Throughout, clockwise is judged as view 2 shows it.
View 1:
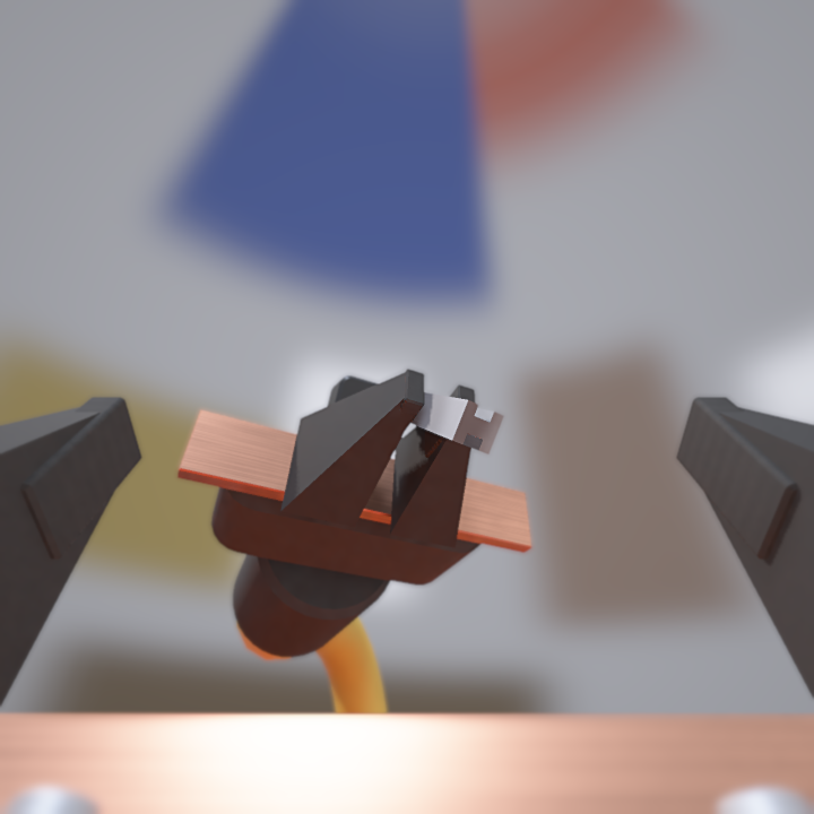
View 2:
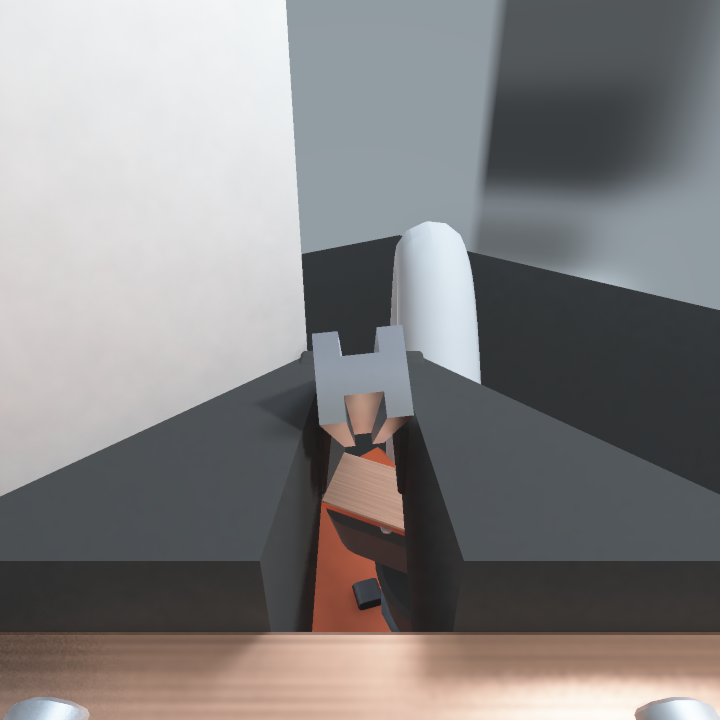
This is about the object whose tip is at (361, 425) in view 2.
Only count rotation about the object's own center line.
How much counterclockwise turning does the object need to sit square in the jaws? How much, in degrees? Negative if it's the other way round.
-6
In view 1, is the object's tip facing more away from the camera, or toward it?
Toward
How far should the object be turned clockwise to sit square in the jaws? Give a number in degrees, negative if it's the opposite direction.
6
